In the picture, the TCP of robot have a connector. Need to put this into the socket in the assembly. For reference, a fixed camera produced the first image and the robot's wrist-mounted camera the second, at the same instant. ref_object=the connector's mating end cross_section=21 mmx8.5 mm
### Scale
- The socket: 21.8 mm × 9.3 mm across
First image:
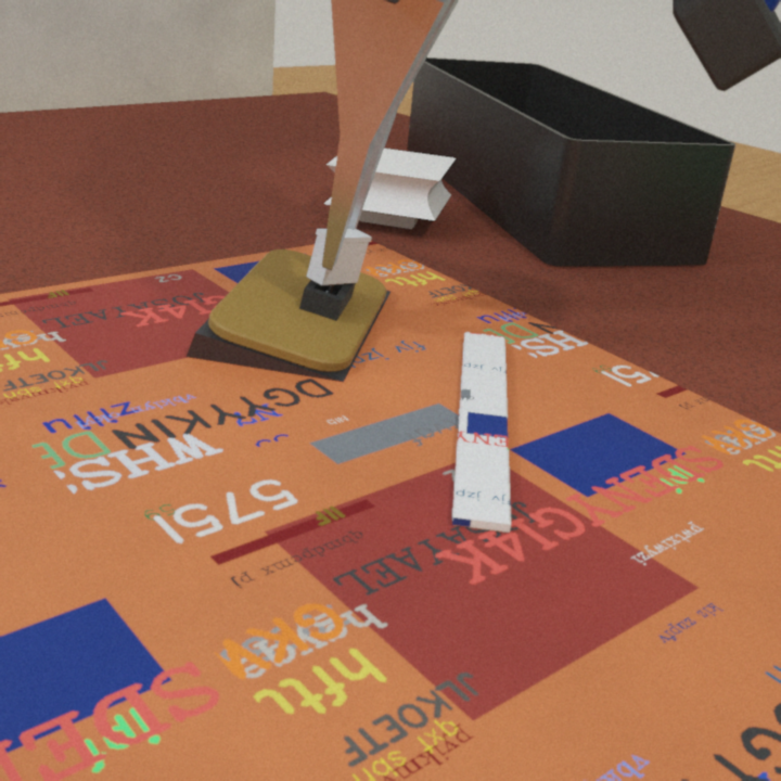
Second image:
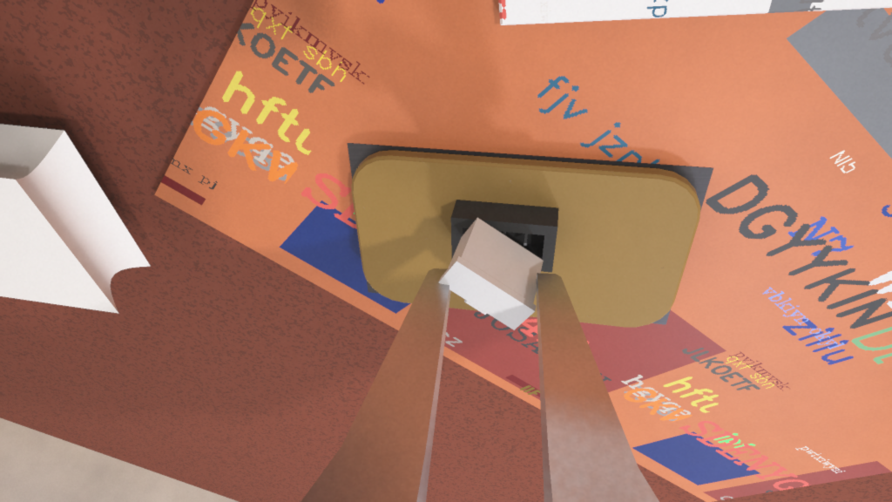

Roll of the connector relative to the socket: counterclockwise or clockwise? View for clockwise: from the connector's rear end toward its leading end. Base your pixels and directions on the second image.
Clockwise
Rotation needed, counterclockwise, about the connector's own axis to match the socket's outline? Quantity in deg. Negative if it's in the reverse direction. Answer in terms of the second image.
31
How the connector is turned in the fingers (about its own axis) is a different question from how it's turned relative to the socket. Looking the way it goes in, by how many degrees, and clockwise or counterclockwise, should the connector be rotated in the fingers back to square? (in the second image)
It should be rotated 31° counterclockwise back to square.
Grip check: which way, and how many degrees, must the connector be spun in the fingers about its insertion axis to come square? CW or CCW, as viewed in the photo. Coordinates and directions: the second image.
CCW 31°
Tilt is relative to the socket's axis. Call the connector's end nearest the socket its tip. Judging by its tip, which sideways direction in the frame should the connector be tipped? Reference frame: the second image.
Left
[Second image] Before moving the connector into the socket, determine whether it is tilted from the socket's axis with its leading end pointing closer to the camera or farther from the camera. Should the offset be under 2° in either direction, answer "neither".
neither
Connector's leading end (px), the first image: (332,280)
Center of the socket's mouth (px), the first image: (331,282)
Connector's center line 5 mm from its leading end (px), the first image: (335,268)
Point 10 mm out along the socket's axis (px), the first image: (337,259)
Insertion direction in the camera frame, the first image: [-0.27, 0.85, 0.46]
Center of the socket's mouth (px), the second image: (502,245)
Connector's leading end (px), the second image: (502,248)
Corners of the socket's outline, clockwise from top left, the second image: (462,227), (544,235), (541,262), (462,255)
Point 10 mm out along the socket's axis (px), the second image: (498,269)
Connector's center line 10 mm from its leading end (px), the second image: (494,271)
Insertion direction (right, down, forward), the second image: [0.18, -0.61, 0.77]
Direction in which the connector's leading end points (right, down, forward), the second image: [0.27, -0.60, 0.75]
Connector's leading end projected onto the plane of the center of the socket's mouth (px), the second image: (502,245)
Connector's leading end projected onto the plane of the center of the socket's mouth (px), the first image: (331,282)
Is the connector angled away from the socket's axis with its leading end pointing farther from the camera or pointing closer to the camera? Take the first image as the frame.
Closer
